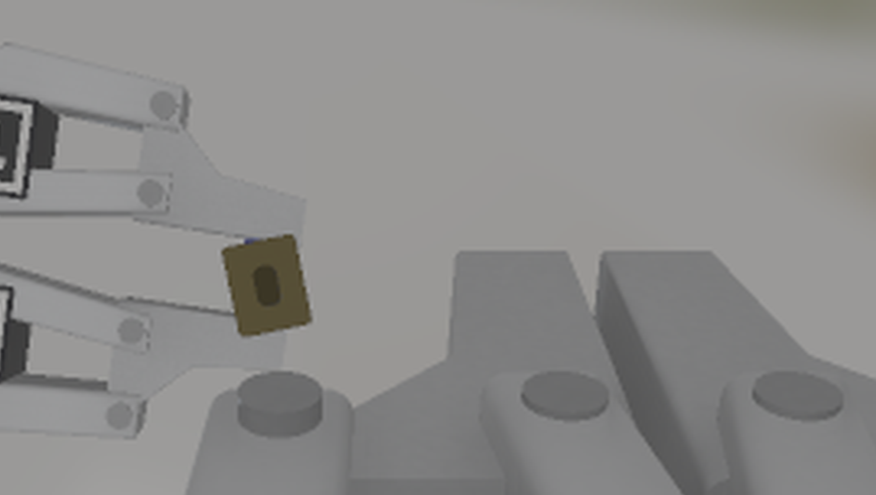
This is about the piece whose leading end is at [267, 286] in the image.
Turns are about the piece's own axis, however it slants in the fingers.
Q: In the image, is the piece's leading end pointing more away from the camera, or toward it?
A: toward
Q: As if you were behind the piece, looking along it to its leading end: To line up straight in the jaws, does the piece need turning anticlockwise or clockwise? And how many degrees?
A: anticlockwise, 20 degrees
